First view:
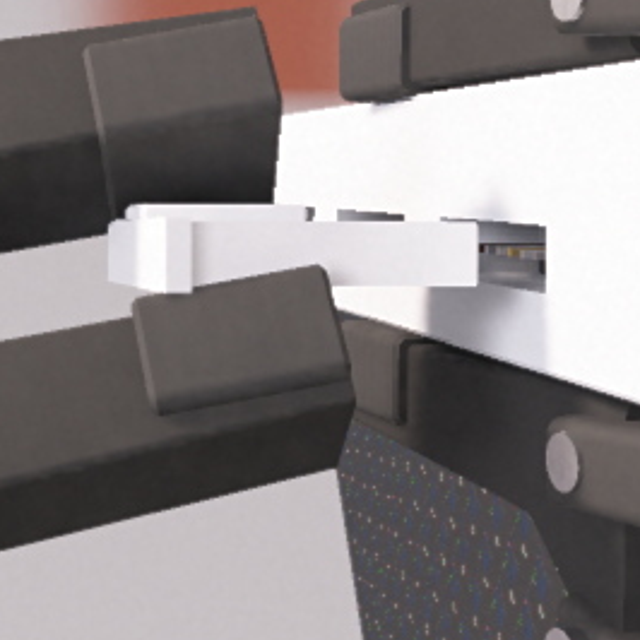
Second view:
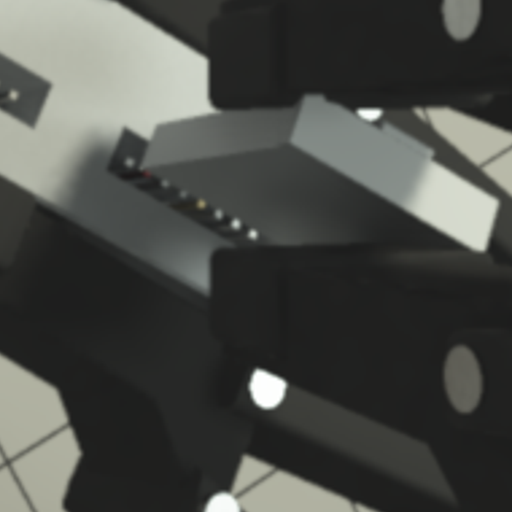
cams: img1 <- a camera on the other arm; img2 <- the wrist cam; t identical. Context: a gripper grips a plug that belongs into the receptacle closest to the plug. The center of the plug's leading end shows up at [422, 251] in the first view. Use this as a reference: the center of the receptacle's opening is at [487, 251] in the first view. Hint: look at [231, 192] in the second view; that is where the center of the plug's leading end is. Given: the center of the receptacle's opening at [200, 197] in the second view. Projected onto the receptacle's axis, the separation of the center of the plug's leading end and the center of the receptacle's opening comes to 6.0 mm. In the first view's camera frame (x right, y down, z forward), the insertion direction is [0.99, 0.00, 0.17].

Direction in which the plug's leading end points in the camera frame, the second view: [-0.47, 0.08, 0.88]

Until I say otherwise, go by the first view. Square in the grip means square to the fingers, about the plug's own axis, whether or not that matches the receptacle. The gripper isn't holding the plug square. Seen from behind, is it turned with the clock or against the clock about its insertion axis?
It's turned with the clock.

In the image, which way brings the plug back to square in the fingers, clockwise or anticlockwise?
anticlockwise

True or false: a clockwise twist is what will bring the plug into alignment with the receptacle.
True

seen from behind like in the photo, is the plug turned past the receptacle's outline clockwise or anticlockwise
anticlockwise

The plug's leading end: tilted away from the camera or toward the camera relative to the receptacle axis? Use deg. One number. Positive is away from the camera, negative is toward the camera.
2
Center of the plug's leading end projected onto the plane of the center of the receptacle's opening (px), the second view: [200, 197]
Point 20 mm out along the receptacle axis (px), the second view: [313, 180]
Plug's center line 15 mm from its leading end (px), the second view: [324, 181]
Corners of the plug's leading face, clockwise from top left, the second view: [154, 124], [318, 216], [305, 258], [139, 168]
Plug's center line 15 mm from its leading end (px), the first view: [254, 252]

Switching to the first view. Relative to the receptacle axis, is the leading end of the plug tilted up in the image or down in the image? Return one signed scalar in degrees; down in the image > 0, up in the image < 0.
0
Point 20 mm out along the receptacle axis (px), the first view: [264, 252]
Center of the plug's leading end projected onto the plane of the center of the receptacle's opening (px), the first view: [487, 251]
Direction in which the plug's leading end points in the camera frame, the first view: [0.98, 0.01, 0.21]

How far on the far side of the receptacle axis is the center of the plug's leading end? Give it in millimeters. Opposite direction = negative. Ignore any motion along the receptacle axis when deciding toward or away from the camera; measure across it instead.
0
